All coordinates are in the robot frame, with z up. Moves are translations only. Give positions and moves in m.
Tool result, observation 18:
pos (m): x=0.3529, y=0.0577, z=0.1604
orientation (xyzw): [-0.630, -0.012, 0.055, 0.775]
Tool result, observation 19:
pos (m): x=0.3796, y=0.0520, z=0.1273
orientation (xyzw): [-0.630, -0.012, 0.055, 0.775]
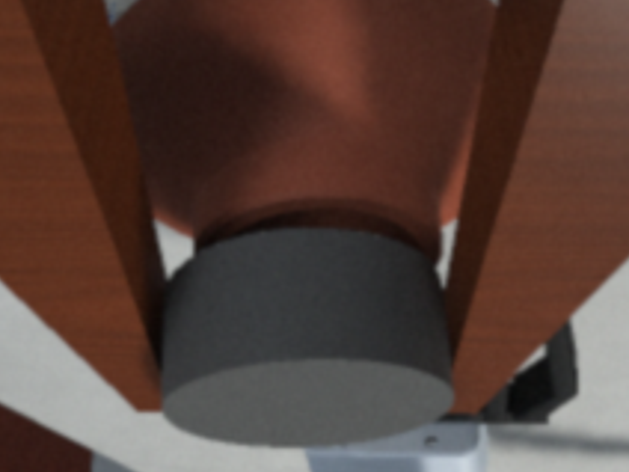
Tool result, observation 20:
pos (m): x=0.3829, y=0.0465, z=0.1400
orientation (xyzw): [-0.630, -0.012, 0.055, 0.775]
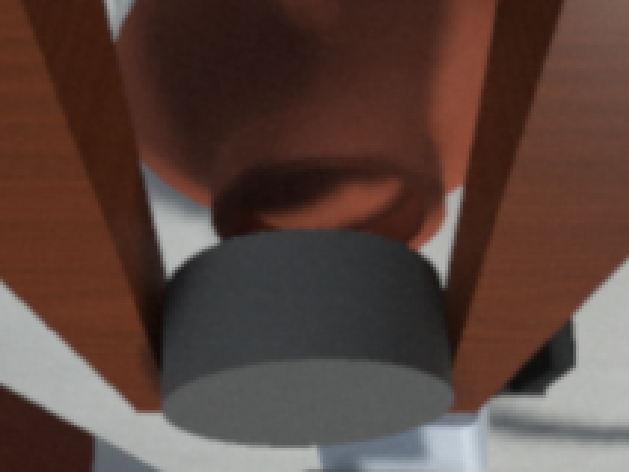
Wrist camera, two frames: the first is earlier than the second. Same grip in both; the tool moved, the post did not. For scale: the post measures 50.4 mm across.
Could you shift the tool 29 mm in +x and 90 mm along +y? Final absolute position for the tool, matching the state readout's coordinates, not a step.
x=0.4119, y=0.1365, z=0.1400
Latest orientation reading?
[-0.630, -0.012, 0.055, 0.775]
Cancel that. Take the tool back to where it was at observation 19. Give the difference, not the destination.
x=-0.0033, y=0.0055, z=-0.0127
